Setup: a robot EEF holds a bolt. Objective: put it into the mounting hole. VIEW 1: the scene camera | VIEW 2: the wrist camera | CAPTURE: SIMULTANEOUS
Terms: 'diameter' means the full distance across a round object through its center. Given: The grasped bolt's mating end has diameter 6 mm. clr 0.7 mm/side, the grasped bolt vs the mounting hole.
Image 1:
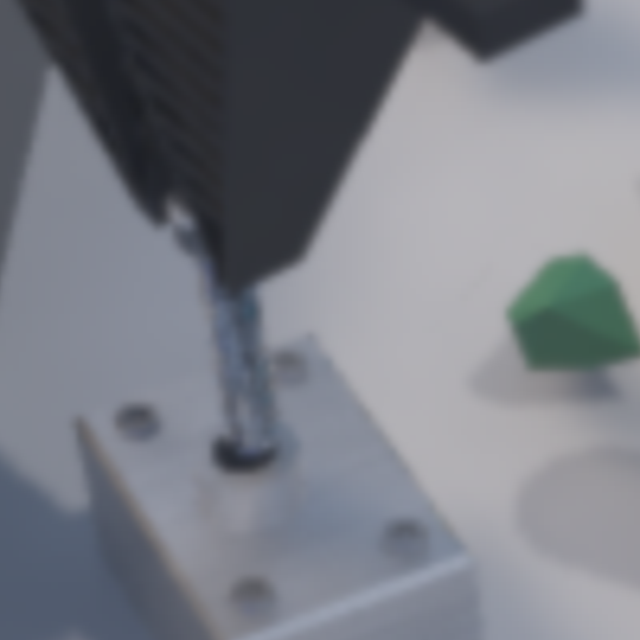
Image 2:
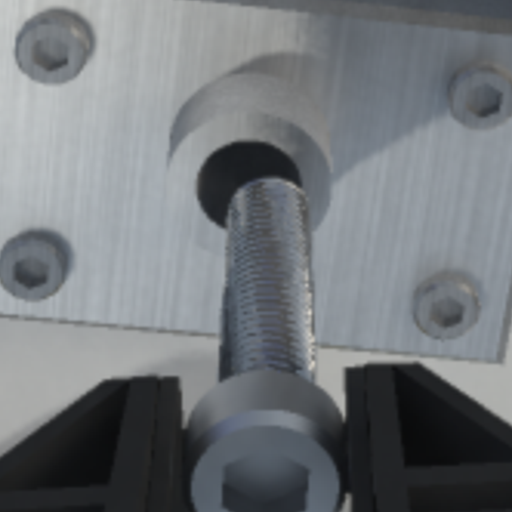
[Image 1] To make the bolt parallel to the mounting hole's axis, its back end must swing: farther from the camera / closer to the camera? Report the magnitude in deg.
0.4° farther
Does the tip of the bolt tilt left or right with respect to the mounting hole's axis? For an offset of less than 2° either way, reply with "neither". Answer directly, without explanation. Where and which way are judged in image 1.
neither
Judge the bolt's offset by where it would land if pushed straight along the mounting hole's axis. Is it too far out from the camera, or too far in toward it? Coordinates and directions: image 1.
Too far out from the camera, 2.1 mm.
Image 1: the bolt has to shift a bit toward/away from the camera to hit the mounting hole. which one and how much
toward, 2.1 mm
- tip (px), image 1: [253, 434]
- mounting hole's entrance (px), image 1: [244, 450]
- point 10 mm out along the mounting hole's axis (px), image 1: [233, 380]
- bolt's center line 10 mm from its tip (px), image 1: [241, 365]
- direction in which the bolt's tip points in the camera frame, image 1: [0.00, 0.68, 0.73]
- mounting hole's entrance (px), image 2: [249, 187]
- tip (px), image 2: [269, 213]
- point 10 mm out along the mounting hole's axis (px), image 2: [246, 257]
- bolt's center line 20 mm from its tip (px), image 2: [267, 363]
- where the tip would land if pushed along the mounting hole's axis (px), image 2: [269, 212]
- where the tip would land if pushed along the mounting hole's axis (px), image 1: [253, 435]
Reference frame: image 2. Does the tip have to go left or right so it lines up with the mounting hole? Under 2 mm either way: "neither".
neither
